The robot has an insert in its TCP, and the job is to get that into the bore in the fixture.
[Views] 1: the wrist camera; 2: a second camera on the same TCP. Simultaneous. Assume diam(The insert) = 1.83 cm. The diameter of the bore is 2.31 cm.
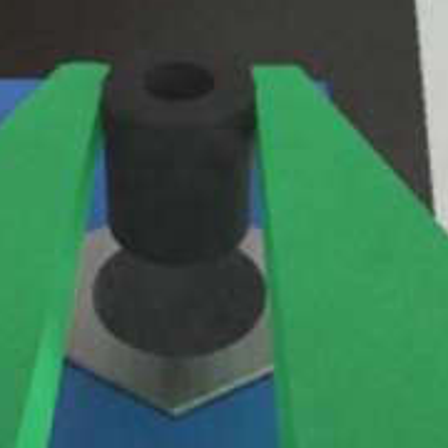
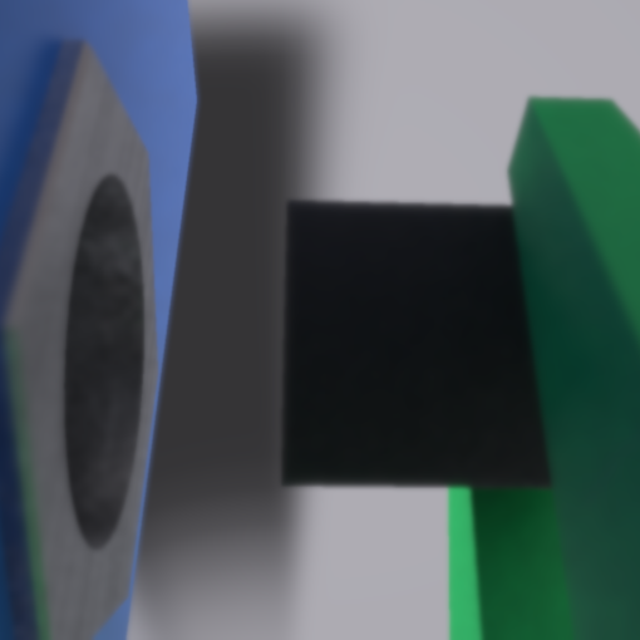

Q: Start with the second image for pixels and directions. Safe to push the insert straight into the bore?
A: Yes. It's lined up and straight, so push it straight in.
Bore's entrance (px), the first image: [179, 289]
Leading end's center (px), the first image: [179, 217]
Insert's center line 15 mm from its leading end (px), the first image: [178, 117]
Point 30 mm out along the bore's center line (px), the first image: [178, 93]
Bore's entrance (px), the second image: [112, 358]
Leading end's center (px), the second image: [284, 341]
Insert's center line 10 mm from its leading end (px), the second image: [438, 343]
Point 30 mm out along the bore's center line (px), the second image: [582, 365]
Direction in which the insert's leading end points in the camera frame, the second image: [-1.00, -0.02, -0.04]
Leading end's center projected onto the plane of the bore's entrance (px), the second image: [116, 338]
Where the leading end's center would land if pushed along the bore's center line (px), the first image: [179, 281]
